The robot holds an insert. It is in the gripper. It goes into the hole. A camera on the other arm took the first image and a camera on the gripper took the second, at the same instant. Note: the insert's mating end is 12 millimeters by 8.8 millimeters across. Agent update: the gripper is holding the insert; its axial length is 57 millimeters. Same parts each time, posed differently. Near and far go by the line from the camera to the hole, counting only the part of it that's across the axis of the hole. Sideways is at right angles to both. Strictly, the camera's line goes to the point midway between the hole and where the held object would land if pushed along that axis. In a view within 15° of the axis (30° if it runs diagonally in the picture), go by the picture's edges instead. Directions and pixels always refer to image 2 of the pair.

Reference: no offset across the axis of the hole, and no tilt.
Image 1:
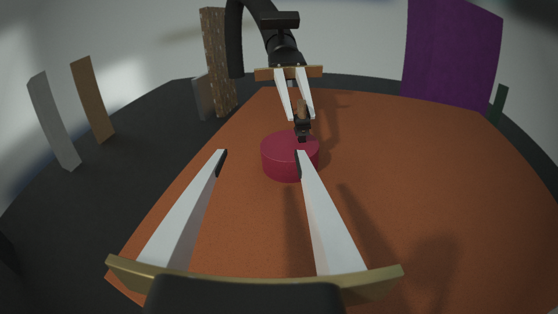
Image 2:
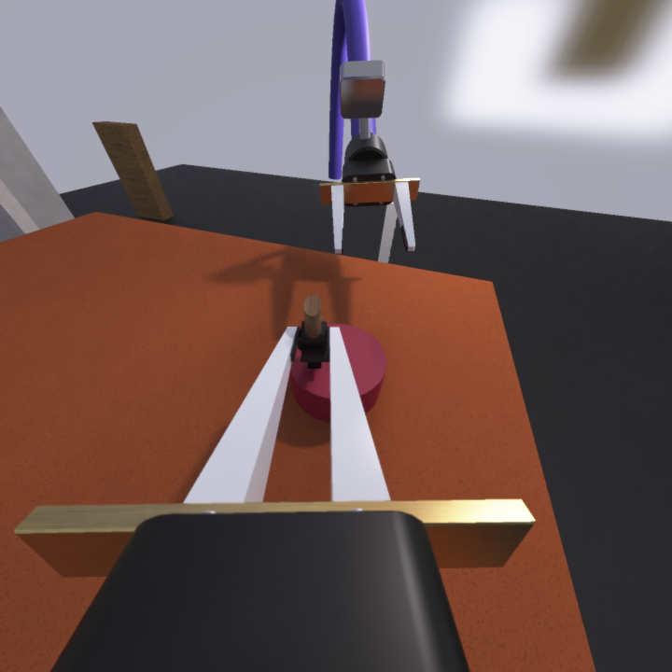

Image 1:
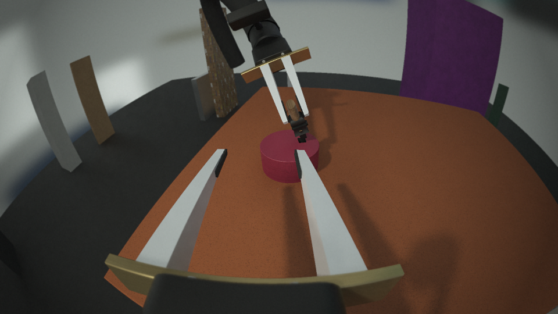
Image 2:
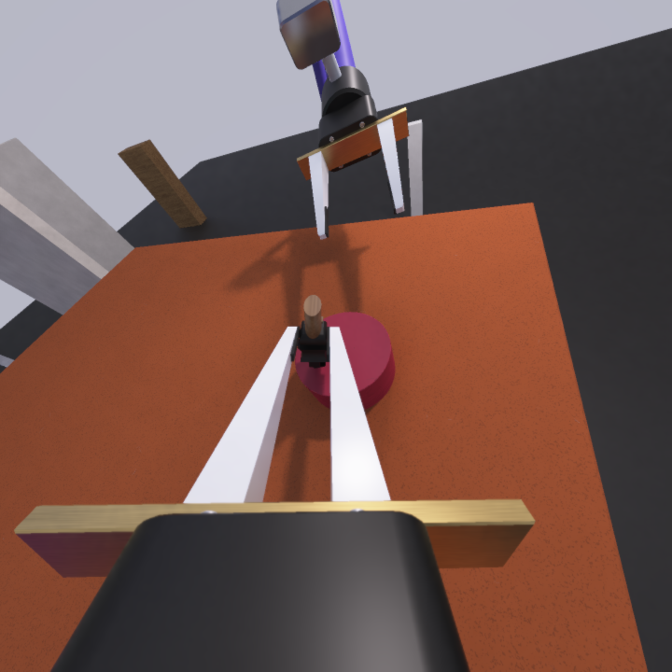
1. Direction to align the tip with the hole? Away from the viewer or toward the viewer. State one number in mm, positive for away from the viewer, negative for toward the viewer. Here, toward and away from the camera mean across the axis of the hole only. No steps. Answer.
+1.5
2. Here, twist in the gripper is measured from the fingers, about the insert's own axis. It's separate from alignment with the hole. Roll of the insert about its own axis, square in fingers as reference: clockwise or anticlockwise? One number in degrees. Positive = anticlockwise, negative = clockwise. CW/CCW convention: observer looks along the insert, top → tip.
0
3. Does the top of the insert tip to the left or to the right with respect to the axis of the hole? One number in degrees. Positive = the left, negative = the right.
-20
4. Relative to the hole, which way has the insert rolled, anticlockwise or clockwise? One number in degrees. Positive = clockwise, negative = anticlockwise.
0
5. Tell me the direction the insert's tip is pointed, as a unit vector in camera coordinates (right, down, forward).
[-0.03, 0.72, 0.70]

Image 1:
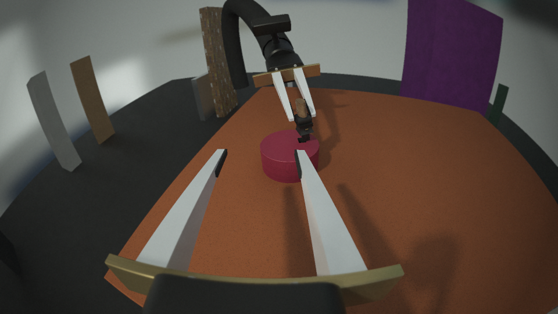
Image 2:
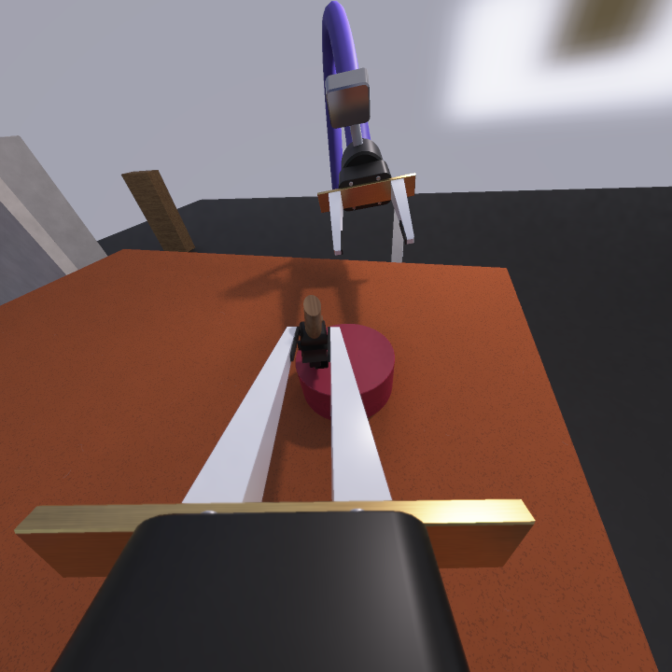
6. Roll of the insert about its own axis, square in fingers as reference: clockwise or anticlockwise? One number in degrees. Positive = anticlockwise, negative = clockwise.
+8
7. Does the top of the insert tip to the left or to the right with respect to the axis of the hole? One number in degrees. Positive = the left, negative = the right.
-7
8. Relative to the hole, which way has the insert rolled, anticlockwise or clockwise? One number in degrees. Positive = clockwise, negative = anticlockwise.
-8
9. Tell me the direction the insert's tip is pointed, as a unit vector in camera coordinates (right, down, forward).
[-0.03, 0.72, 0.70]

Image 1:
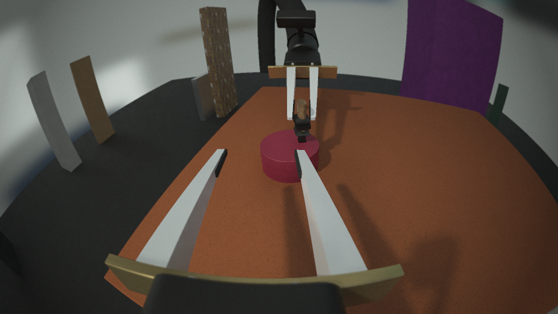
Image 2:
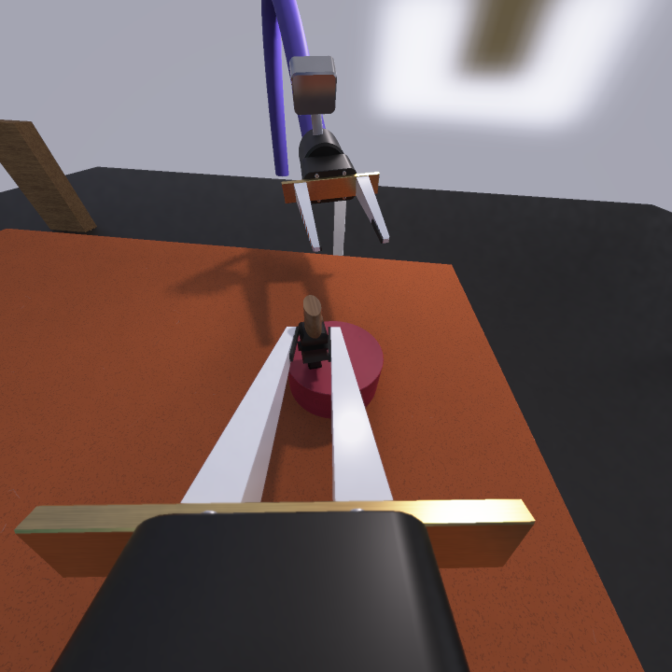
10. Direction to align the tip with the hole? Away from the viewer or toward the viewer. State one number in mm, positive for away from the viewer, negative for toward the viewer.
0.0
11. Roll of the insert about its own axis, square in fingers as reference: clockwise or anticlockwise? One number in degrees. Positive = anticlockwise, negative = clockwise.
+12
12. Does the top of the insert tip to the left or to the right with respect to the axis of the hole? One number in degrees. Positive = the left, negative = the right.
0
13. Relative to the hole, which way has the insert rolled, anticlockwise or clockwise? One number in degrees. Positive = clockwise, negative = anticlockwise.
0
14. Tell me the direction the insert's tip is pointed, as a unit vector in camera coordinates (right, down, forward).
[-0.03, 0.72, 0.70]
